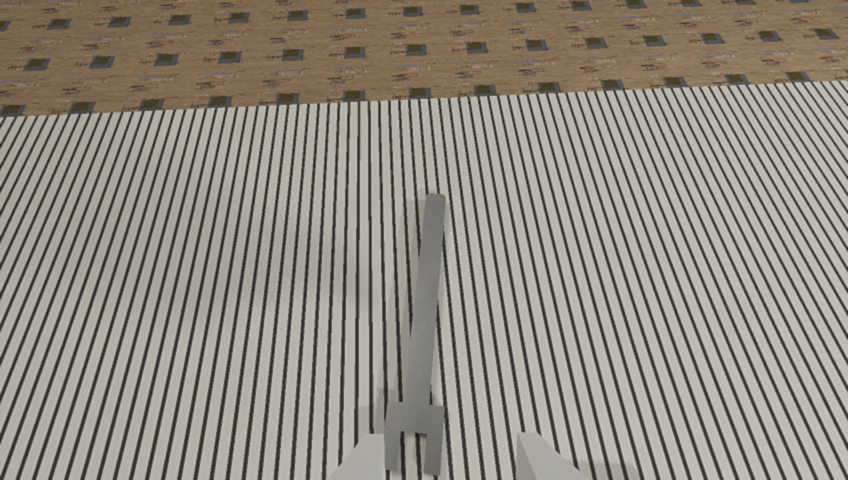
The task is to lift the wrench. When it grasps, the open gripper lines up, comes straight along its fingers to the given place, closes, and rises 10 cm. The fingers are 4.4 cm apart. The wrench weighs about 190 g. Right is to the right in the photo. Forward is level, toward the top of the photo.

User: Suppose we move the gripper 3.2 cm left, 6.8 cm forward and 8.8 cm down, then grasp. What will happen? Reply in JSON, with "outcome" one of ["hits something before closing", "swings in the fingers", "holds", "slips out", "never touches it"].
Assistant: {"outcome": "hits something before closing"}
